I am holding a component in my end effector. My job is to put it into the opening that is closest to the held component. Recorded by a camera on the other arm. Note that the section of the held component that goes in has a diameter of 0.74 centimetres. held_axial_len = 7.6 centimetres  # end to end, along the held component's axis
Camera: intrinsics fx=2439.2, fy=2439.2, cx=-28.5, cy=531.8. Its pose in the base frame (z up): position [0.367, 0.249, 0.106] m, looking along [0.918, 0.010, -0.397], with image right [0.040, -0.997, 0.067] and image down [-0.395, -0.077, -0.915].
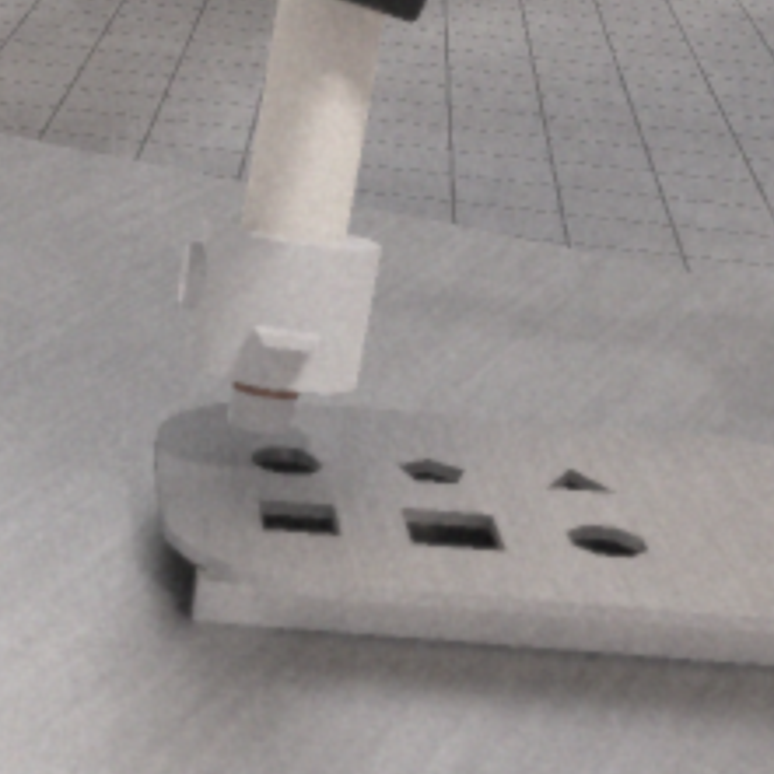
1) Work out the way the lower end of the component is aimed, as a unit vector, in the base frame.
[-0.16, 0.07, -0.98]

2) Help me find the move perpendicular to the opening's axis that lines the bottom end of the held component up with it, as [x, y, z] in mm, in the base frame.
[-1.1, -3.4, 0.0]

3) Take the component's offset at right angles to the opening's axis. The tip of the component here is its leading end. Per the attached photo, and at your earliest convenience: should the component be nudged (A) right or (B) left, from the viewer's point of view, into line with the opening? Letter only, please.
A

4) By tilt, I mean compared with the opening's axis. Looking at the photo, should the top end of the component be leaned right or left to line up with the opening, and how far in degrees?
Left, 3°

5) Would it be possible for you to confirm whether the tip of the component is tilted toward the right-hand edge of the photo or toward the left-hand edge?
It is tilted toward the left-hand edge.

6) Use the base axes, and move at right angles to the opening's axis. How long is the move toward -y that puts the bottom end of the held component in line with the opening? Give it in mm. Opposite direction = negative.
+3.4

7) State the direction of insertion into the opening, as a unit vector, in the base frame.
[0.00, 0.00, -1.00]

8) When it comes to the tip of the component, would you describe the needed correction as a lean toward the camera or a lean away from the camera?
Away

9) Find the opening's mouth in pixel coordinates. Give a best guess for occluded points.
(286, 460)

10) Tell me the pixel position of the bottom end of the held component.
(259, 426)

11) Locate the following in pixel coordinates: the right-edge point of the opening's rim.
(322, 464)

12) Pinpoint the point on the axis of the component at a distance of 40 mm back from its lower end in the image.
(321, 69)

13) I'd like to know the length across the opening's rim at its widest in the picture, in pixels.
71 px

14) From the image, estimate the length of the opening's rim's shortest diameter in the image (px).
25 px

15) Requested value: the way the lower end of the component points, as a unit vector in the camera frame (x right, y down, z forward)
[-0.14, 0.96, 0.25]

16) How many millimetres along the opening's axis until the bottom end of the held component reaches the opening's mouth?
3.5 mm

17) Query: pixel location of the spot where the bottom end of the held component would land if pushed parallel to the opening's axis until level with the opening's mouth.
(256, 454)

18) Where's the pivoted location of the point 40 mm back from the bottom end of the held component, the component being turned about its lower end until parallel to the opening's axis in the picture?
(302, 75)
